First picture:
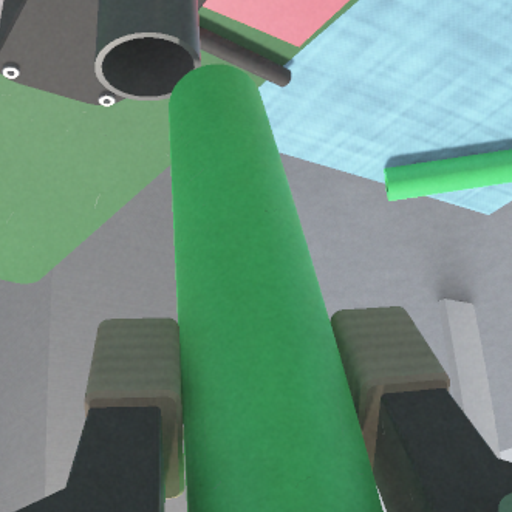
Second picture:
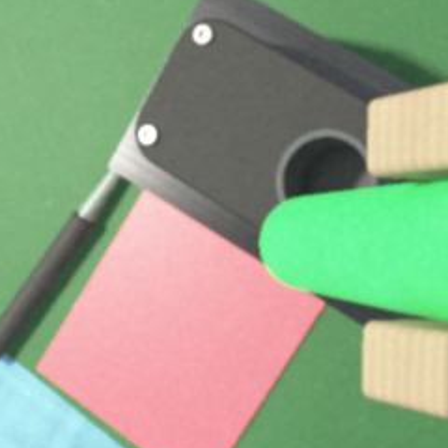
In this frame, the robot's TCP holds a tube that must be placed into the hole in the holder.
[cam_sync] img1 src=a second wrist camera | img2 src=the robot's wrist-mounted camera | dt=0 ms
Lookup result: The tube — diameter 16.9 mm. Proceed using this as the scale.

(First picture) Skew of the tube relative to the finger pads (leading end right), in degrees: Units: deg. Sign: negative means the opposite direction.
-1
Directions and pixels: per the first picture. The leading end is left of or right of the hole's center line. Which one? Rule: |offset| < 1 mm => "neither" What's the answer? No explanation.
right
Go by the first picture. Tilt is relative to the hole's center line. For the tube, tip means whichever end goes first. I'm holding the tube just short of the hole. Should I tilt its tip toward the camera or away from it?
Toward the camera.
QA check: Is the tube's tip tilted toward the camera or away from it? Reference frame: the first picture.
The tip is tilted 29° away from the camera.
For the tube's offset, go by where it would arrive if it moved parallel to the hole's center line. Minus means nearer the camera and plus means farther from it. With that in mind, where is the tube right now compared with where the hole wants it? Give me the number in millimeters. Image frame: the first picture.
+1.8 mm
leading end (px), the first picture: (215, 107)
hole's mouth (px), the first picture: (148, 68)
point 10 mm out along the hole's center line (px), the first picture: (148, 112)
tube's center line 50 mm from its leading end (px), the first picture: (244, 275)
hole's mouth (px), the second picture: (325, 181)
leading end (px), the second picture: (305, 243)
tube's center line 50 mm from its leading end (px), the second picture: (406, 248)
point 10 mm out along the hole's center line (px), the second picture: (314, 177)
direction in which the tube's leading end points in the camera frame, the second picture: [-0.25, -0.03, 0.97]
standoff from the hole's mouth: 8.3 mm
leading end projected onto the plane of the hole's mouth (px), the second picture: (315, 243)
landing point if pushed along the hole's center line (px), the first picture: (213, 72)
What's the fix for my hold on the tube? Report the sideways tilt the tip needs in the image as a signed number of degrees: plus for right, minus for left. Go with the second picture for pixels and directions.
29°
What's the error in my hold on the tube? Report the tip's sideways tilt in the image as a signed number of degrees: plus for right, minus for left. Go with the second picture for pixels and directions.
-29°
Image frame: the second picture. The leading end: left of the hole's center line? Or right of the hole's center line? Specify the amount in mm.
left, 2.0 mm
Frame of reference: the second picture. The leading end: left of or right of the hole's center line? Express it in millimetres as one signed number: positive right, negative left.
-2.0
